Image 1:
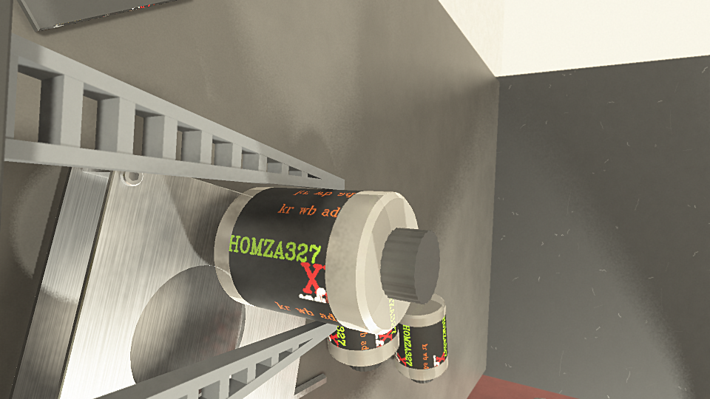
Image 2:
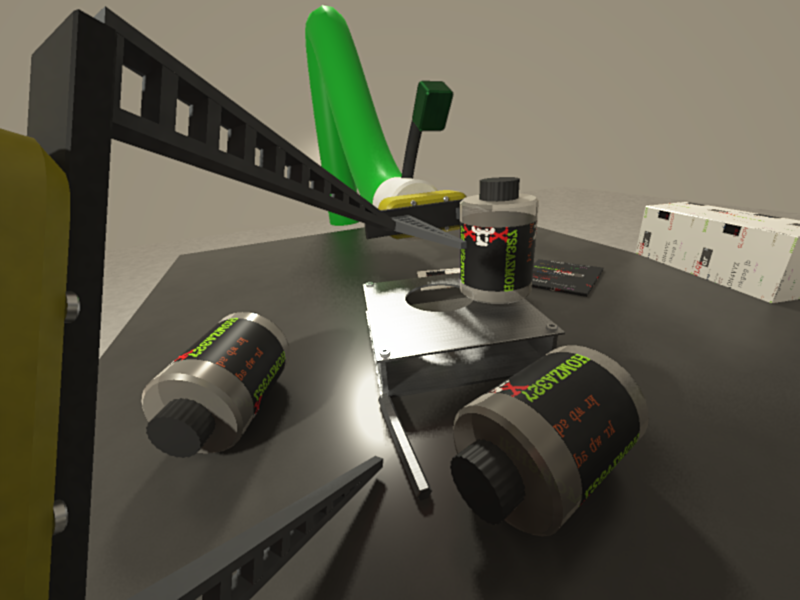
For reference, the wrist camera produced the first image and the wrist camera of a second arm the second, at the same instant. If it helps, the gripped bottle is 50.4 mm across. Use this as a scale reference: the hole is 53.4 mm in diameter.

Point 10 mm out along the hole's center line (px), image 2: (438, 284)
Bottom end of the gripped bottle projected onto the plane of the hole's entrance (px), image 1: (244, 243)
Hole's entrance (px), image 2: (439, 296)
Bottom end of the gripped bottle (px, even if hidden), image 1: (256, 244)
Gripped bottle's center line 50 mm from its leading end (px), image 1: (356, 257)
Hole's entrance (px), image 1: (196, 333)
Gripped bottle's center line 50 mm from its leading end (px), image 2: (497, 222)
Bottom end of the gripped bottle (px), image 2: (494, 290)
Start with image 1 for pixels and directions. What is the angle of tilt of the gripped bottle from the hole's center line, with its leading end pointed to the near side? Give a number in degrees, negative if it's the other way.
0
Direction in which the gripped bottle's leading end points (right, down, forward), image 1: [-0.87, -0.04, 0.50]
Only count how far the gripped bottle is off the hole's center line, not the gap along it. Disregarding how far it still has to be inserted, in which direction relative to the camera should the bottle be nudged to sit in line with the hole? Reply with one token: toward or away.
toward
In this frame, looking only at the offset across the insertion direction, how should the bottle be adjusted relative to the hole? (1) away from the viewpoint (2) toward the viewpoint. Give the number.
2
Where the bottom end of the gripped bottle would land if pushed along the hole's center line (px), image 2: (494, 299)
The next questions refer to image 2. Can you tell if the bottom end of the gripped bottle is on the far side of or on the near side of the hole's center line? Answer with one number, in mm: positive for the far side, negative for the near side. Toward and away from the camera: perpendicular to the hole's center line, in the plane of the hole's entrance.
-4.1
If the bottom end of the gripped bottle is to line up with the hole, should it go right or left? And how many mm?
Left, 41.4 mm
